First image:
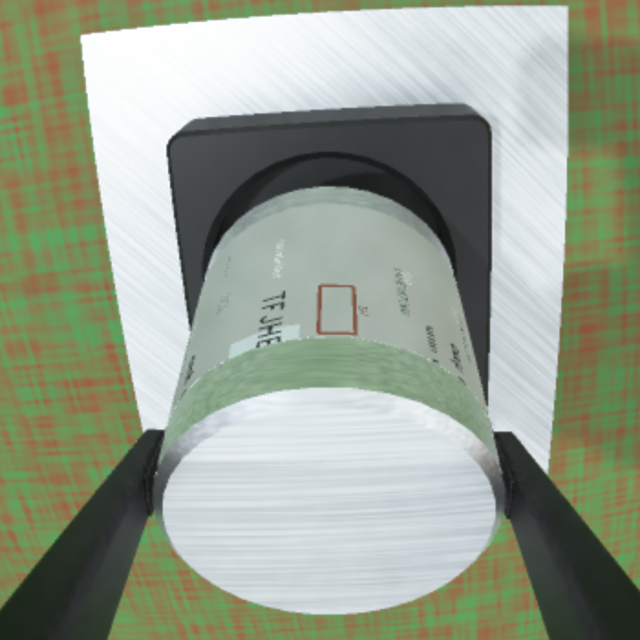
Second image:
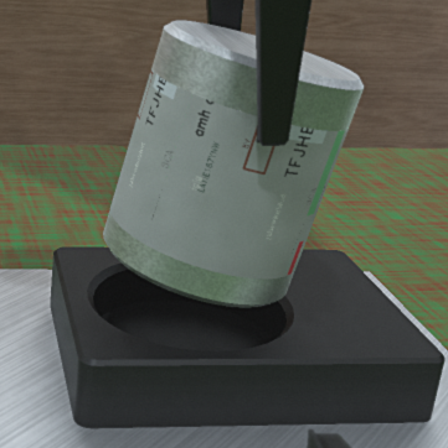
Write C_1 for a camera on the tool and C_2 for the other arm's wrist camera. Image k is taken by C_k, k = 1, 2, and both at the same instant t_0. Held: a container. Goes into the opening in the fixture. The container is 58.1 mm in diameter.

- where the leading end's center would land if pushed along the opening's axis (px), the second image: (188, 298)
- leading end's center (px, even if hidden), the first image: (330, 295)
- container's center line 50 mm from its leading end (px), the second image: (244, 109)
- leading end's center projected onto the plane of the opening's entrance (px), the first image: (330, 277)
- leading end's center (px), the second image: (193, 263)
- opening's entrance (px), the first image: (329, 278)
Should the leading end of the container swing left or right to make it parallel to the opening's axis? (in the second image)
right
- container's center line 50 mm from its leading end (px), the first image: (329, 450)
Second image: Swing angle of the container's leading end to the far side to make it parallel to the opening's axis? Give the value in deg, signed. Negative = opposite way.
+2.8
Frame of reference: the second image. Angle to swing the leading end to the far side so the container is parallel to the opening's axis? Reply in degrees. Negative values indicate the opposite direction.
+2.8
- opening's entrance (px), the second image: (189, 299)
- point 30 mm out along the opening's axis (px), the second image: (200, 209)
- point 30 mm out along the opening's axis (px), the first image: (327, 329)
